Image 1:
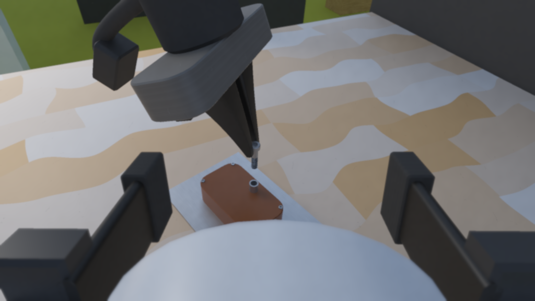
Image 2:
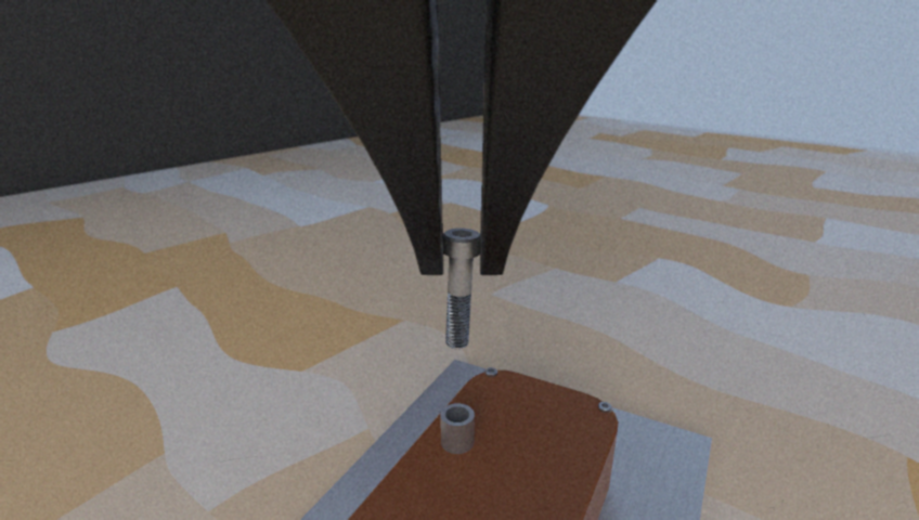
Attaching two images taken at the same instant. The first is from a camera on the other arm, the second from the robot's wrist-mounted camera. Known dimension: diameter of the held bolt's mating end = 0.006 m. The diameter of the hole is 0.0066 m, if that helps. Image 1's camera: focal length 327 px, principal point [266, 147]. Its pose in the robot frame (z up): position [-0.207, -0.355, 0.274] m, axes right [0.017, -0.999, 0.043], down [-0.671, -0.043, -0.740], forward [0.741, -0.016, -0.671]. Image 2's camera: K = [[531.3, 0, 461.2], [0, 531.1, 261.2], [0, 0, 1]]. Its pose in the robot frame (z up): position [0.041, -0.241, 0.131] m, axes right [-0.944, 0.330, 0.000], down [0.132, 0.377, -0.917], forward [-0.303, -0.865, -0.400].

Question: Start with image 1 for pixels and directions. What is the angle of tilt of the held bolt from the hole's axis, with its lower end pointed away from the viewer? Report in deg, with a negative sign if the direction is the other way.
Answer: +3
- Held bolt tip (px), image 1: [254, 167]
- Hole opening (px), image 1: [253, 183]
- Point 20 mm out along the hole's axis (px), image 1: [254, 168]
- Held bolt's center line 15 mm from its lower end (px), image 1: [254, 155]
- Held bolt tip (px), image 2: [457, 343]
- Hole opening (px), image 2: [457, 414]
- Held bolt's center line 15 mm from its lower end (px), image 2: [459, 289]
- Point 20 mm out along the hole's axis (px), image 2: [457, 351]
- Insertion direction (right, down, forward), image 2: [0.00, 0.92, 0.40]
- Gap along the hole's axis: 22.3 mm
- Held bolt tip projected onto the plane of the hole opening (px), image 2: [457, 414]
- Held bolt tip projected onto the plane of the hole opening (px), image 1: [253, 183]
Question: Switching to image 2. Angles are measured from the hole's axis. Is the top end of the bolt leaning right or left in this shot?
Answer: Right.
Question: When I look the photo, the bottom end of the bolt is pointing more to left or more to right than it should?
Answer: left
